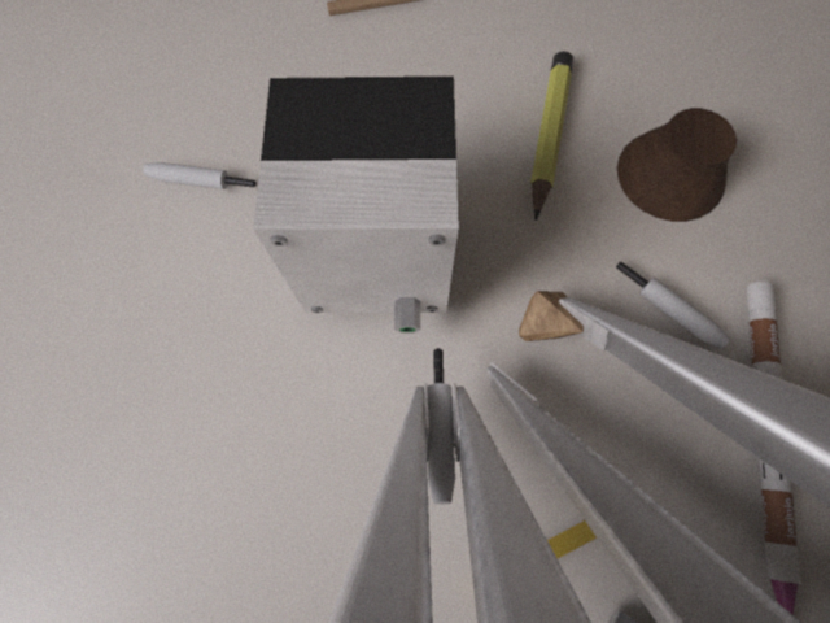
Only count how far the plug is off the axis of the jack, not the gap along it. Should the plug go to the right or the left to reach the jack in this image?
The left
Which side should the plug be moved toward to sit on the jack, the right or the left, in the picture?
left
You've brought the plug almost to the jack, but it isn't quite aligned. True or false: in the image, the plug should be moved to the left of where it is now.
True
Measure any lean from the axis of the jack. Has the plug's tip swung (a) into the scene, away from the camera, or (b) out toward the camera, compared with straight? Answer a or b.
a
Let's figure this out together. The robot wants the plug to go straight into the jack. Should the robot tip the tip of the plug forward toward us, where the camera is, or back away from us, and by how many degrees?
Forward toward us, 10 degrees.
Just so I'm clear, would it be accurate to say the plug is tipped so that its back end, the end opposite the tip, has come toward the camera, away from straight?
Yes
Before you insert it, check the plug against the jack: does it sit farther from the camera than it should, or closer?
Closer
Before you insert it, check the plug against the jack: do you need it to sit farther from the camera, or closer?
Farther
